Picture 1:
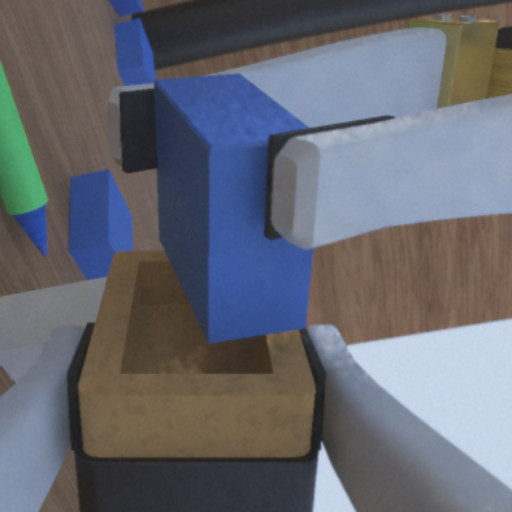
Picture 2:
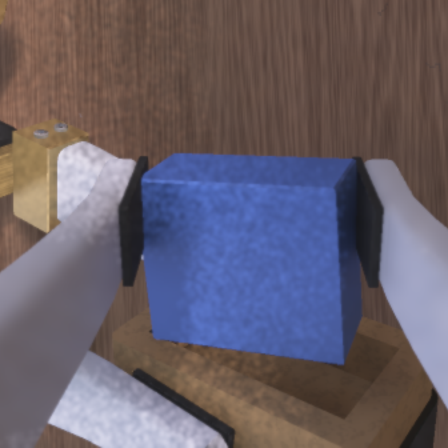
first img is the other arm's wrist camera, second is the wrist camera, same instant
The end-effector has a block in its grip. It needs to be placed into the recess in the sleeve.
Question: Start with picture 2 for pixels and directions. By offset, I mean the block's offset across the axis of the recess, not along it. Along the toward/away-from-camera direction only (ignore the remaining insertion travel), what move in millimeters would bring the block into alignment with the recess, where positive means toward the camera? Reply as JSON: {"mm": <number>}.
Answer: {"mm": -4.7}
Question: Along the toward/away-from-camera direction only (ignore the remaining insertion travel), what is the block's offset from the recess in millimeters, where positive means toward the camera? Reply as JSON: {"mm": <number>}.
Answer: {"mm": 4.7}
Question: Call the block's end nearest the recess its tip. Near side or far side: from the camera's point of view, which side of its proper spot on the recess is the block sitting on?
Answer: Near side
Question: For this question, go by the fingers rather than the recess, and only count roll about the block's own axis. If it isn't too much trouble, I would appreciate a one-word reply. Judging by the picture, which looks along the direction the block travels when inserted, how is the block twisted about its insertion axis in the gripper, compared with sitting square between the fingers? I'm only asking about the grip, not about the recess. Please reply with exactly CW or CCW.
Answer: CW
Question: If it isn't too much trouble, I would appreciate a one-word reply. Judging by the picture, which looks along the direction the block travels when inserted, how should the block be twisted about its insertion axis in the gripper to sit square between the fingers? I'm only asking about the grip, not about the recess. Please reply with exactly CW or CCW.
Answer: CCW
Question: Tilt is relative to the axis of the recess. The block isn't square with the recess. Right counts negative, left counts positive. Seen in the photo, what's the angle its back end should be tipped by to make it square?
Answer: -4.7°
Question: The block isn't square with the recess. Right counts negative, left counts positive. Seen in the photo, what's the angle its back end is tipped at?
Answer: 4.7°
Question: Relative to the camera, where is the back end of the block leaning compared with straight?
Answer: Away from the camera
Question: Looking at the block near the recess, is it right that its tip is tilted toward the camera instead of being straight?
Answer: Yes
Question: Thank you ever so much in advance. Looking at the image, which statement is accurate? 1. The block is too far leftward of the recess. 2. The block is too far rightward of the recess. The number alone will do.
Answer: 1
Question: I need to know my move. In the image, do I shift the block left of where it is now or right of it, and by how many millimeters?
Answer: Right of it, 2.7 mm
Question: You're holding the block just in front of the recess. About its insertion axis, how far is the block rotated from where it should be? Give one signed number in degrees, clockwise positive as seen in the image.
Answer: -14.4°
